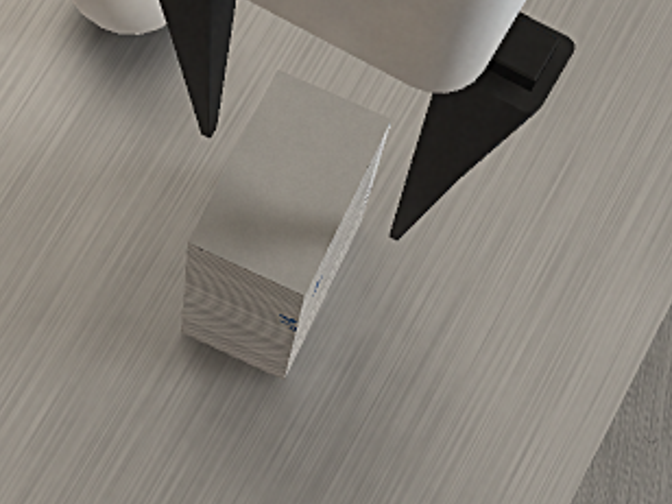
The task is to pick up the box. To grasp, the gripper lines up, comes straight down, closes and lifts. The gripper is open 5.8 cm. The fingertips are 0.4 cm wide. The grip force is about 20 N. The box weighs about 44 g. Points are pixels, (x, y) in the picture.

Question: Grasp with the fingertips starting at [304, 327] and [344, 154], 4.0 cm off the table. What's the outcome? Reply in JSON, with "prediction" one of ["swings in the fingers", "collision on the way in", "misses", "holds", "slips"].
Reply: {"prediction": "collision on the way in"}
